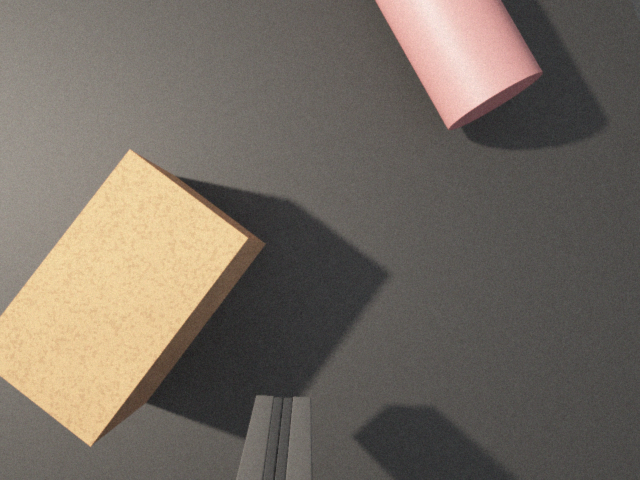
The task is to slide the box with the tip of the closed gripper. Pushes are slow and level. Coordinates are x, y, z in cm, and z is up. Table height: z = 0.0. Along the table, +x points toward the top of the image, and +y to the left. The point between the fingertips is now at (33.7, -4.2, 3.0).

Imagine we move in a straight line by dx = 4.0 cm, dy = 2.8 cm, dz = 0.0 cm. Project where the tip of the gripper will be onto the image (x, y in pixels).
(188, 276)

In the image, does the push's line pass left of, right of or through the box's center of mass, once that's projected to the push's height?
Right of it

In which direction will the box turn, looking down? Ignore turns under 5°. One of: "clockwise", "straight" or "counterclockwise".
counterclockwise

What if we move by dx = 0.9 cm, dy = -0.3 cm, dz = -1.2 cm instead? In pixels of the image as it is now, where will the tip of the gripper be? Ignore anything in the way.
(296, 372)

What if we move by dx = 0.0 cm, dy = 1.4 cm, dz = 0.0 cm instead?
(235, 417)
